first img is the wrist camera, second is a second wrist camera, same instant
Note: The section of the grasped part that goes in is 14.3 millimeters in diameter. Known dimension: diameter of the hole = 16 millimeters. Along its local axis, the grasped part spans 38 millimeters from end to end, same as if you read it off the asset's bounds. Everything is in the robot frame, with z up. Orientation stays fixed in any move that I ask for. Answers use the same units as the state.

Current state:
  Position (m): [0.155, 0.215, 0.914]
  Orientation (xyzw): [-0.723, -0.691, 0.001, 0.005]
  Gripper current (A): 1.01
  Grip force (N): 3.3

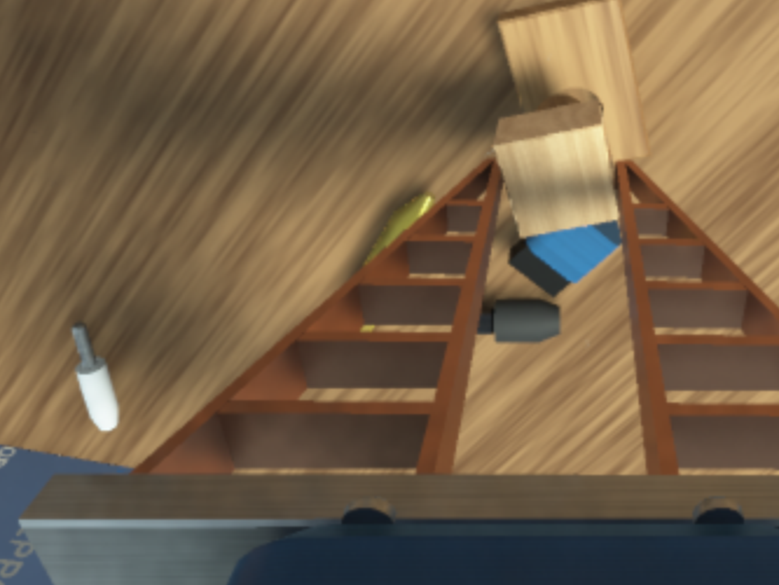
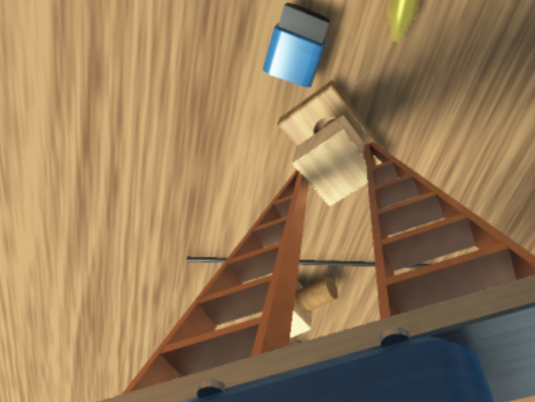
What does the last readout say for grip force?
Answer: 3.3 N
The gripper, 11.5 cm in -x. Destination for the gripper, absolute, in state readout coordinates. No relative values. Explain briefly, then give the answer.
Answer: Now at [0.155, 0.215, 0.914]
Move by [-0.115, 0.000, 0.000]
x: 0.155 - 0.115 = 0.040
y: 0.215 + 0.000 = 0.215
z: 0.914 + 0.000 = 0.914
Final answer: [0.040, 0.215, 0.914]
